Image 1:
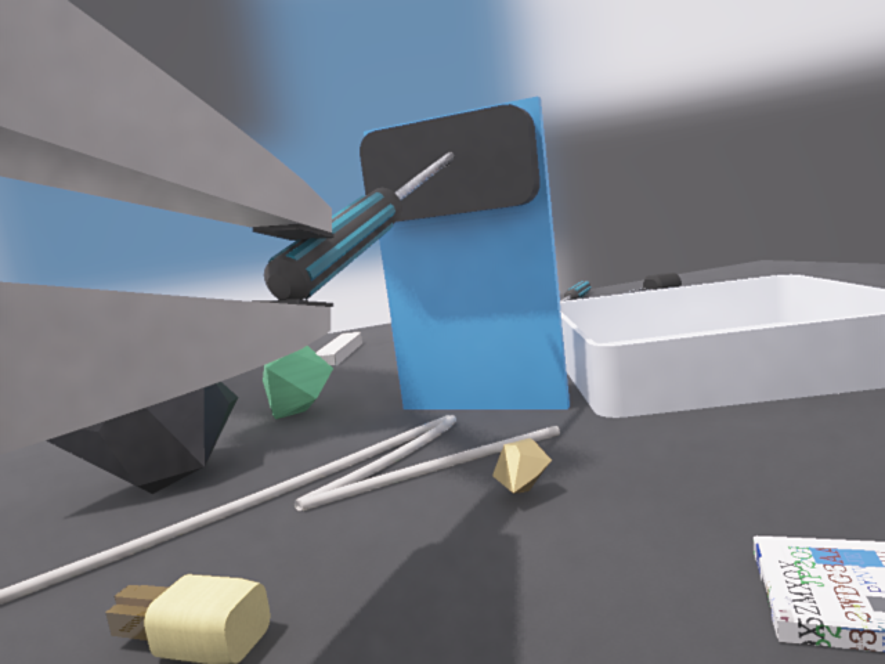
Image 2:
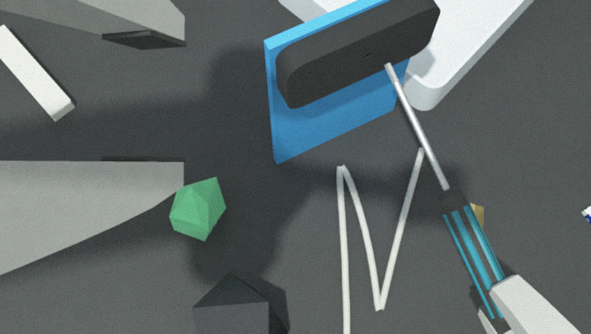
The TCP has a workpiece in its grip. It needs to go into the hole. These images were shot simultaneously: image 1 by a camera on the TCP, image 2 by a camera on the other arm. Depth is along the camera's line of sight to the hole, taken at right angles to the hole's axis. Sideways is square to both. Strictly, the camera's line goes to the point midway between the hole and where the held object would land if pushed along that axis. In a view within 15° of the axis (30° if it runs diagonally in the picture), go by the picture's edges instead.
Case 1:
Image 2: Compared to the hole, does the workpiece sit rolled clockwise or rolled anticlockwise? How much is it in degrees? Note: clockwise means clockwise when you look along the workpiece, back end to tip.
Can't tell exactly from this view: somewhere between 35 deg clockwise and 7 deg anticlockwise. A closer look or another angle would help.
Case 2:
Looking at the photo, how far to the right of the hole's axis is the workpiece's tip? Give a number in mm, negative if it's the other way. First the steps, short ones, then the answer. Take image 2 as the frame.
Tip at [387, 63], hole at [367, 56]
Gap along the axis ≈ 8.5 mm
Pushed straight in, it lands at [378, 50]
Its miss has a component of 12.6 px to the right
Scale that way ≈ 2.1 px/mm
Offset = 12.6 / 2.1 = 6.0 mm
So: 6.0
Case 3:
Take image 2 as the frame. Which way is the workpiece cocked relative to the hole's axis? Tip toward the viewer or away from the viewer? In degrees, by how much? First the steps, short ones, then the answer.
If it were straight, the workpiece would be seen about 68° from end-on
It's seen about 83° from end-on
Its back end leans 83 - 68 = 15° away from the viewer, so its tip points toward the viewer
So: Toward, 15 deg
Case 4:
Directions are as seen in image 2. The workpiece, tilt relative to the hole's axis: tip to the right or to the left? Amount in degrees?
Right, 7 deg
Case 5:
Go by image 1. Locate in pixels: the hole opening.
[446, 161]
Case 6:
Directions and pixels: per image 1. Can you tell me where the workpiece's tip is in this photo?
[451, 156]
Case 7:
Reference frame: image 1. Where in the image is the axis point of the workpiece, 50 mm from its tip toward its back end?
[406, 189]
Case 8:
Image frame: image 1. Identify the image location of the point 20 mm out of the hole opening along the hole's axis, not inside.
[428, 159]
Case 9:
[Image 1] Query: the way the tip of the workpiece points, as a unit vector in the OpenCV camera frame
[0.34, -0.48, 0.81]
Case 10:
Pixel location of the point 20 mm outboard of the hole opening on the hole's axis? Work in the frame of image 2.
[387, 89]
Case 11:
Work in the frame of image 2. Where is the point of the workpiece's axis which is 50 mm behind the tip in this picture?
[431, 157]
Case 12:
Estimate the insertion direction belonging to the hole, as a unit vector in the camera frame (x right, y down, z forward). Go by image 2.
[-0.45, -0.83, 0.31]
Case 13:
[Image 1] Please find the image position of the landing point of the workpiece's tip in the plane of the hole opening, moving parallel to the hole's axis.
[458, 156]
